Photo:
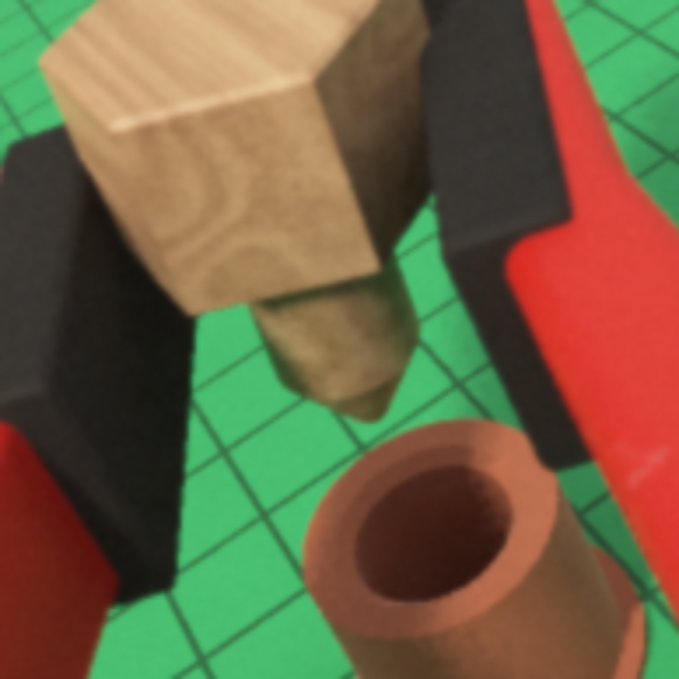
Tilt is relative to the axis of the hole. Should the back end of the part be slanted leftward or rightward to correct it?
It should be slanted leftward.
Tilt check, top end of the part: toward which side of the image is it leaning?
Right
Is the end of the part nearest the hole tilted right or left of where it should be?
left
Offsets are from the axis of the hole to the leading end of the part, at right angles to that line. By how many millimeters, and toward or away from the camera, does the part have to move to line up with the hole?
2.0 mm away from the camera.
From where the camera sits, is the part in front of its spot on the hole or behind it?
in front
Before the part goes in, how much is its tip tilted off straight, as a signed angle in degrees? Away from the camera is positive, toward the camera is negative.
+1.8°
